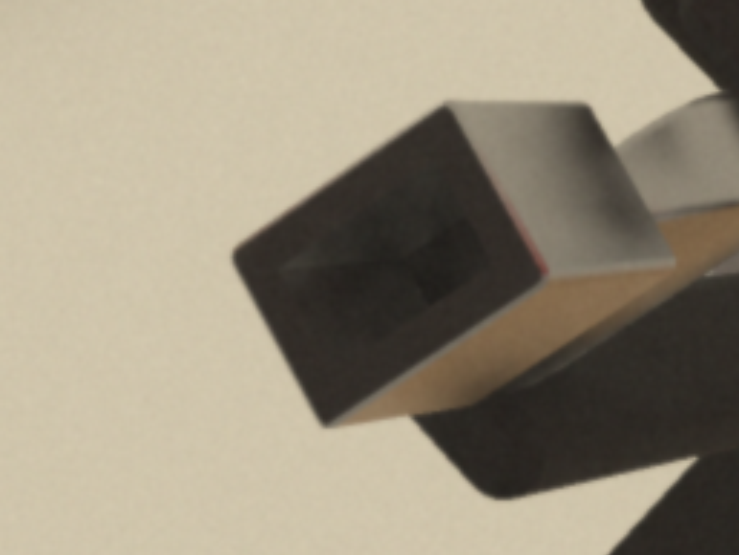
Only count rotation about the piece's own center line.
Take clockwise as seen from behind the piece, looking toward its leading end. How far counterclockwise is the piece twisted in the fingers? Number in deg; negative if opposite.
14
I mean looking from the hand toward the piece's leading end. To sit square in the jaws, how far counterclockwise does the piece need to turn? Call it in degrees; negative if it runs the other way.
-14
